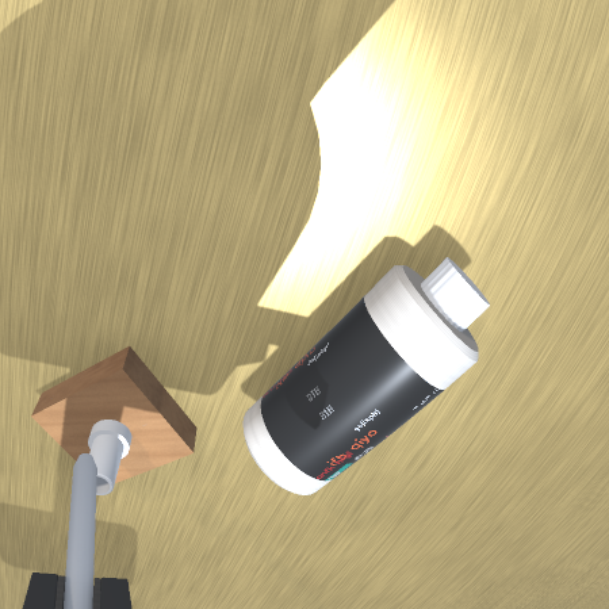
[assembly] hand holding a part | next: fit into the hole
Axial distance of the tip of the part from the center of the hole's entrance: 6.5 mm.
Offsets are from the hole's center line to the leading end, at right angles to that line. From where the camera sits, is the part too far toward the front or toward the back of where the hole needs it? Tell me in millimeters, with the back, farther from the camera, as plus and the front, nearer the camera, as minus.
-19.0 mm

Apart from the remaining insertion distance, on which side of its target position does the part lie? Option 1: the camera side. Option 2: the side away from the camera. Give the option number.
1

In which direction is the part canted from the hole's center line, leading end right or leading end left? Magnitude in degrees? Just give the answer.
10.7 degrees left

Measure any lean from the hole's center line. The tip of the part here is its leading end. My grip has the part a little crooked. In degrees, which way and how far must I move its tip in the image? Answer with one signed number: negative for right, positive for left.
-10.7°

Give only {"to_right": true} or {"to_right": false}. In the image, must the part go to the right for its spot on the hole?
{"to_right": true}

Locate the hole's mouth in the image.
(96, 485)

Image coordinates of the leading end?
(85, 458)

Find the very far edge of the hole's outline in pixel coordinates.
(94, 492)

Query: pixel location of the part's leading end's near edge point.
(87, 453)

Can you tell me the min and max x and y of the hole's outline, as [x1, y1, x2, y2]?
[84, 476, 109, 493]

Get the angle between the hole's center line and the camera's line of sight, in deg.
50.3

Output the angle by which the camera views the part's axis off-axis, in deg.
47.2

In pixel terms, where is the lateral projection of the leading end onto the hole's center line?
(92, 499)

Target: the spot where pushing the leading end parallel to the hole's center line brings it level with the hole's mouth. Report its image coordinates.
(90, 444)

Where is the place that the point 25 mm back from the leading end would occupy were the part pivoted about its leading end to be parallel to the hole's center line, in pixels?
(66, 519)
